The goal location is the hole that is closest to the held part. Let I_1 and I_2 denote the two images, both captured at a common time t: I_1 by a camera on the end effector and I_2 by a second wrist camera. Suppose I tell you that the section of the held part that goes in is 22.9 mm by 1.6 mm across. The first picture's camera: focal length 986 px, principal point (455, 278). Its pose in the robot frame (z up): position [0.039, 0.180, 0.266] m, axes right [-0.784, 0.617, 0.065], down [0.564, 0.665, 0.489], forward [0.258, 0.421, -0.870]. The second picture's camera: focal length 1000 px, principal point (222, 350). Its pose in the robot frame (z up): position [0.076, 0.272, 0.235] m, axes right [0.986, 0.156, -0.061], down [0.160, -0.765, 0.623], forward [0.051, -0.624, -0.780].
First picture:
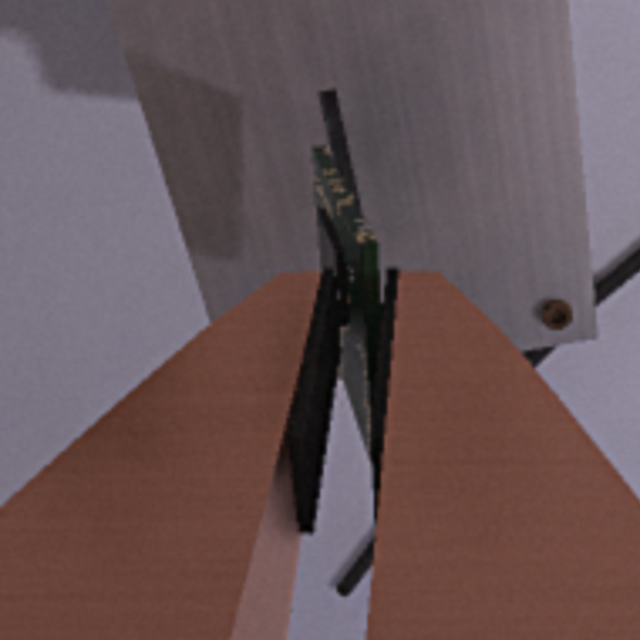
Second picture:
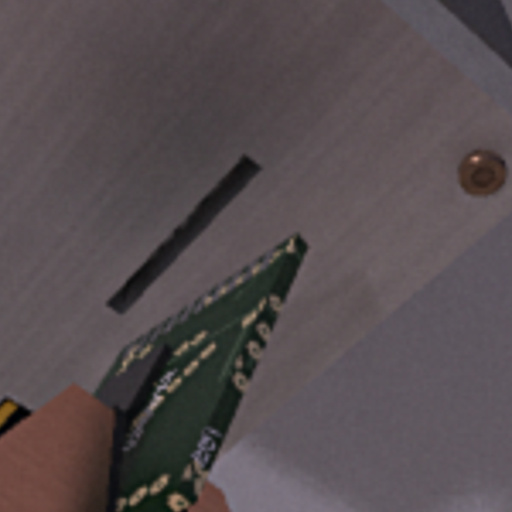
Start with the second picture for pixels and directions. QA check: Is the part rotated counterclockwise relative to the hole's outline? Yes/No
No

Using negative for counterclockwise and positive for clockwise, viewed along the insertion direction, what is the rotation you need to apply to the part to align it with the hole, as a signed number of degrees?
-8°

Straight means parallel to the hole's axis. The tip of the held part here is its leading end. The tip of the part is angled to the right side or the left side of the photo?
It is angled to the right side.

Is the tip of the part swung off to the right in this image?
Yes.

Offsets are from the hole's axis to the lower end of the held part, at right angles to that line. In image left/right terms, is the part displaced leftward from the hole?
No

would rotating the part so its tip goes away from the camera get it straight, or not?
no

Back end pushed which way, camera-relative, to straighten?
Away from the camera.
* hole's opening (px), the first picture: (345, 178)
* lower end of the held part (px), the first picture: (324, 238)
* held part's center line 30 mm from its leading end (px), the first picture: (369, 347)
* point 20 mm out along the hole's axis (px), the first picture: (340, 251)
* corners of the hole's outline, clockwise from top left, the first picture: (317, 91), (335, 88), (371, 256), (355, 259)
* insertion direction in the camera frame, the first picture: [-0.07, -0.49, 0.87]
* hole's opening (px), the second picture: (179, 240)
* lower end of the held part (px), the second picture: (210, 299)
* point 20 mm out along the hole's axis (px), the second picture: (157, 365)
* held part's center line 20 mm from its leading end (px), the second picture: (136, 432)
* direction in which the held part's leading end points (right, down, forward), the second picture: [0.27, -0.55, 0.79]
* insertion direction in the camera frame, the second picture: [0.06, -0.62, 0.78]
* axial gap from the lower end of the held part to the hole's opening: 11 mm
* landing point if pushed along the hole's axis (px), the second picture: (217, 237)
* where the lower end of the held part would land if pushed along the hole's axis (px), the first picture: (329, 201)
